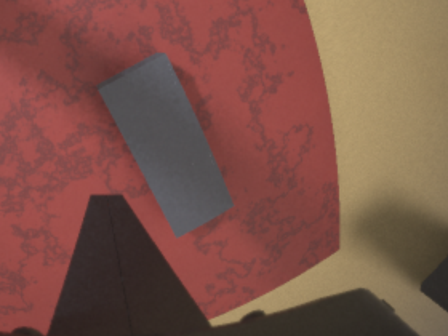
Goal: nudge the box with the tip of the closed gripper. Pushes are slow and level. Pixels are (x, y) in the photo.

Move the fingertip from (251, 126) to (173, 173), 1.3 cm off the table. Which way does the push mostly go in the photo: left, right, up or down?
left

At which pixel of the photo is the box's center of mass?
(169, 148)

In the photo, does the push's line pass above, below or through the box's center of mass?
Below it

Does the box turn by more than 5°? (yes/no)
yes
